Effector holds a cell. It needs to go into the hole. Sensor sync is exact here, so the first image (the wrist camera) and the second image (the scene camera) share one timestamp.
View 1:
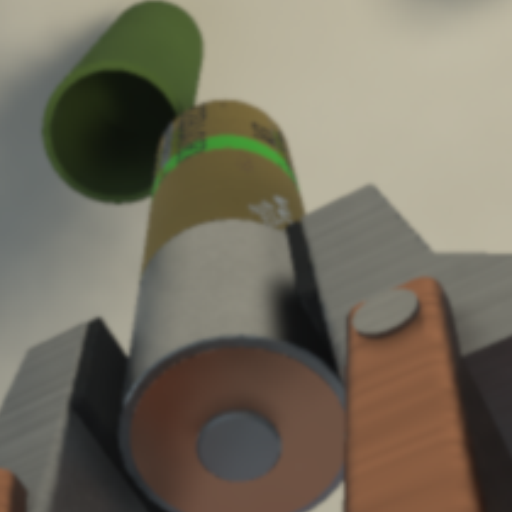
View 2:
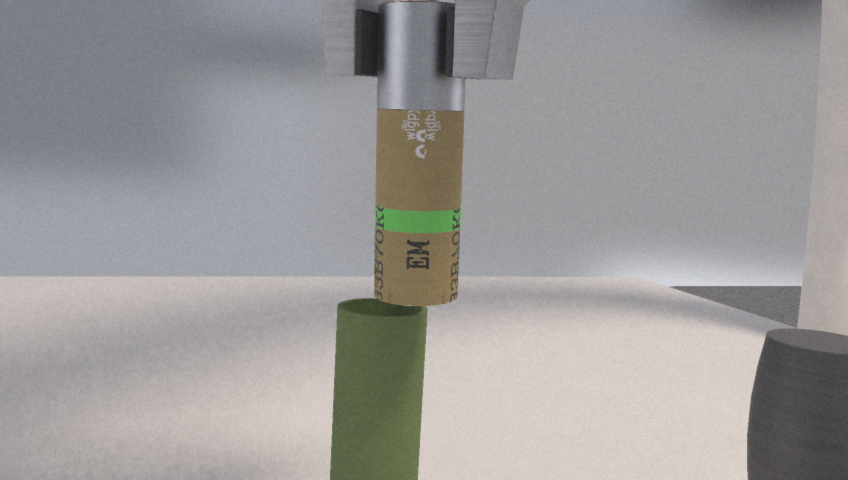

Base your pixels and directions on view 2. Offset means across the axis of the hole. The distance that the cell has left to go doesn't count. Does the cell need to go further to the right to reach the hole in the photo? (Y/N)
N
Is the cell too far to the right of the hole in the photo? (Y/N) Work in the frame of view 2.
Y
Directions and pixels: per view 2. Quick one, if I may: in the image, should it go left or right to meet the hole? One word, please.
left
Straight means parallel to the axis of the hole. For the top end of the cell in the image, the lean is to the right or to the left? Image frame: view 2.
left
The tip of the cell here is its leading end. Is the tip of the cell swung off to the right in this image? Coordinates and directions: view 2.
Yes.
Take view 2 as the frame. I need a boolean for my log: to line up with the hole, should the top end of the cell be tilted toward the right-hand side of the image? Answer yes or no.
yes
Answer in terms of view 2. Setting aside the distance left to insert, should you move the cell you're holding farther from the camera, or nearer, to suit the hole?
Farther
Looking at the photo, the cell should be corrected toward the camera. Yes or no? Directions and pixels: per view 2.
No
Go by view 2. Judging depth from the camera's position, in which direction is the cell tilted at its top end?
Toward the camera's position
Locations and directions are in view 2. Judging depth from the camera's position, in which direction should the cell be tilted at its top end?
Away from the camera's position
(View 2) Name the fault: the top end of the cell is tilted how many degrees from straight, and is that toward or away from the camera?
3 degrees toward the camera
